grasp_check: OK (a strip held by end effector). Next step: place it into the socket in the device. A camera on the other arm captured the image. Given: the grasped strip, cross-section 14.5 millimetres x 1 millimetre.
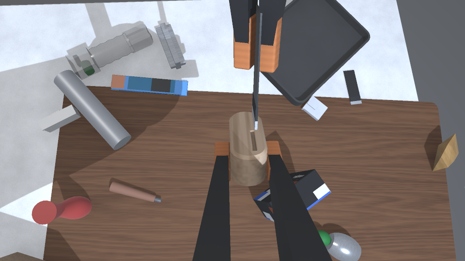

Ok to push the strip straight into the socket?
Yes. It's lined up and straight, so guide it straight in.
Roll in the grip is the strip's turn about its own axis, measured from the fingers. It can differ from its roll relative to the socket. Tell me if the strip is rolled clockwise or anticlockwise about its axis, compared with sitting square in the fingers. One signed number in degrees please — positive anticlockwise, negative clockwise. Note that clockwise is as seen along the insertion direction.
21.9
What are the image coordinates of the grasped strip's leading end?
[254, 120]
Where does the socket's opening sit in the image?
[253, 140]
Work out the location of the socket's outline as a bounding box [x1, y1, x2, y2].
[250, 130, 257, 150]
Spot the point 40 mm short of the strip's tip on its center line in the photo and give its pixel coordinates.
[258, 24]
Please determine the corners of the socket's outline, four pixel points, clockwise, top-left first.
[250, 130], [254, 130], [257, 150], [252, 150]
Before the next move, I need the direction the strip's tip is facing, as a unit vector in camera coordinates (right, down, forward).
[0.00, 0.84, 0.55]
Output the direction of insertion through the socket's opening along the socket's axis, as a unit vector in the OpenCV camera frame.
[0.00, 0.84, 0.55]
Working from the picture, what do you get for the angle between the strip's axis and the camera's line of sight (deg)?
59.3°
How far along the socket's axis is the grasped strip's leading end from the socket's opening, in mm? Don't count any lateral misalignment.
10.1 mm
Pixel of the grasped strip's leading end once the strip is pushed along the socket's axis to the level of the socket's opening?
[253, 140]
